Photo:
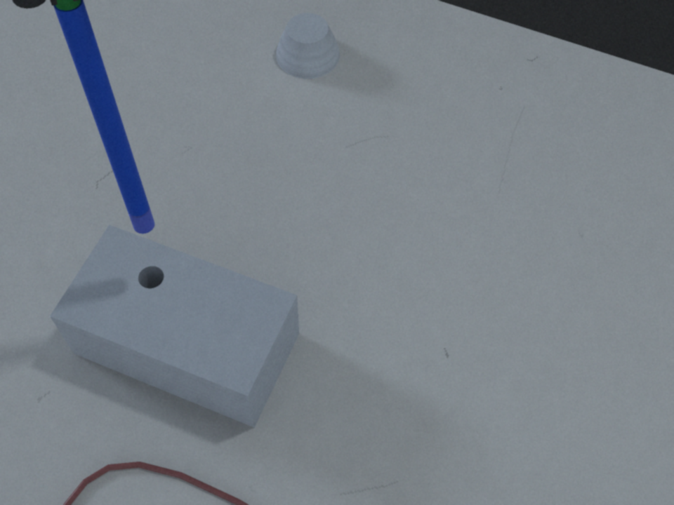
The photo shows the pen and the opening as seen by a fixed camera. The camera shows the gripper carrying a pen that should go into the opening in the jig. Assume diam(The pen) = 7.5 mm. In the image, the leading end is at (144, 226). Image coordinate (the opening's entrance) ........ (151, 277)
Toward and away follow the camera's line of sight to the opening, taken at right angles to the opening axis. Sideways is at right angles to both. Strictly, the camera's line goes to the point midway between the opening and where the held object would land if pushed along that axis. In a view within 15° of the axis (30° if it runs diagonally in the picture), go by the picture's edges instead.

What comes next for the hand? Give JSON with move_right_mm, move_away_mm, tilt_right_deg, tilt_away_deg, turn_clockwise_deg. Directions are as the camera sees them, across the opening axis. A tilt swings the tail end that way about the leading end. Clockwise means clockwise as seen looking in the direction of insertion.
{"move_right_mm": -3.9, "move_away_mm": 0.1, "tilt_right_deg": 0, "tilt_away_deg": -3, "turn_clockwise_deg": 0}
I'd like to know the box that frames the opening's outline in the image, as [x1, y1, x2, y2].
[138, 266, 163, 288]
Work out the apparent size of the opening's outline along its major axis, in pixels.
26 px
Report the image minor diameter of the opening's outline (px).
22 px
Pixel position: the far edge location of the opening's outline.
(147, 266)
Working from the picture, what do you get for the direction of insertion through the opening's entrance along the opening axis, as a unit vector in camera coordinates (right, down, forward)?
[-0.01, 0.50, 0.86]
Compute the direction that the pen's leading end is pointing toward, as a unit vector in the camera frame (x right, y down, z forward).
[0.00, 0.55, 0.84]
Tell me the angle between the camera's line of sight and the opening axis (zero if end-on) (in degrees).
31°
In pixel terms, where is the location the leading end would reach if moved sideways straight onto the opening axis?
(133, 229)
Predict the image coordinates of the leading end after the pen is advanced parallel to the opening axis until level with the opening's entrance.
(161, 274)
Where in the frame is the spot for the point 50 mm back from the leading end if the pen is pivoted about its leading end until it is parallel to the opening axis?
(113, 138)
